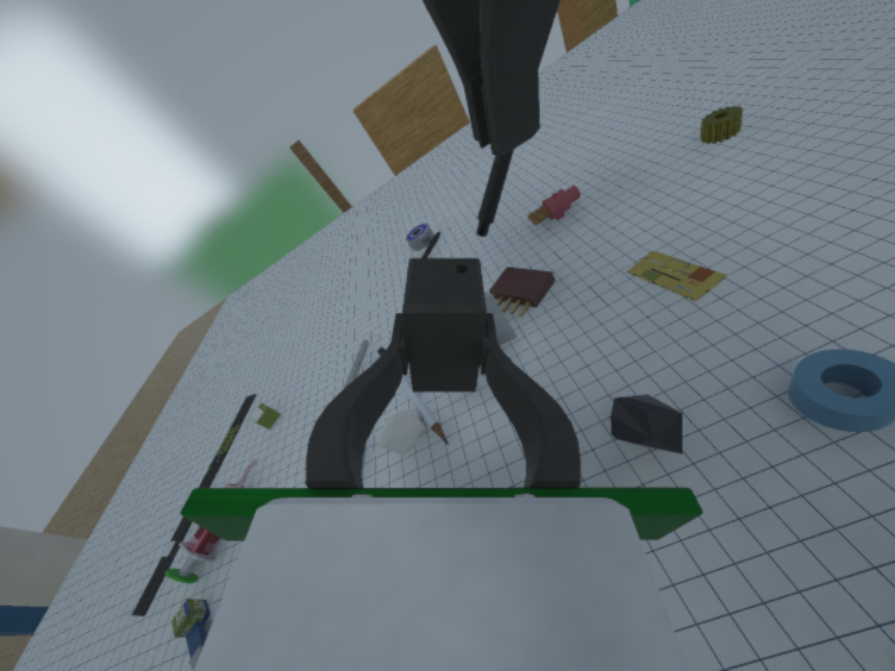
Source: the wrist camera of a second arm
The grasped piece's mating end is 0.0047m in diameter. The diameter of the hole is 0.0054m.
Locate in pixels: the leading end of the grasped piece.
(481, 234)
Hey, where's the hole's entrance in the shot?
(461, 268)
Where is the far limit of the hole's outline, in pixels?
(461, 264)
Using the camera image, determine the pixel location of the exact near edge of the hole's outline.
(460, 272)
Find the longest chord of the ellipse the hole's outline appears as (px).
14 px
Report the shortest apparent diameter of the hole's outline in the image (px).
9 px
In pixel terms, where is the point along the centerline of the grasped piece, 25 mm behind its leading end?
(499, 168)
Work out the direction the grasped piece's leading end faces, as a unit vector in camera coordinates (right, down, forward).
[-0.20, 0.74, 0.65]
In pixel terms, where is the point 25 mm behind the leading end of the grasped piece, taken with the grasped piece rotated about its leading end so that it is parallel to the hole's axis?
(487, 169)
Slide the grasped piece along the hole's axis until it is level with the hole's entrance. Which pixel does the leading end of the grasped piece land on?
(480, 241)
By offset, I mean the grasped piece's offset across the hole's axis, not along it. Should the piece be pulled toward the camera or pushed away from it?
pulled
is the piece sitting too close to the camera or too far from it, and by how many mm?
too far from the camera, 19.8 mm
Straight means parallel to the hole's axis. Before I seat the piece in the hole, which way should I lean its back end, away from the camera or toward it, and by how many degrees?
Toward the camera, by 8 degrees.
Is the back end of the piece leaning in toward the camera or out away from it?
away
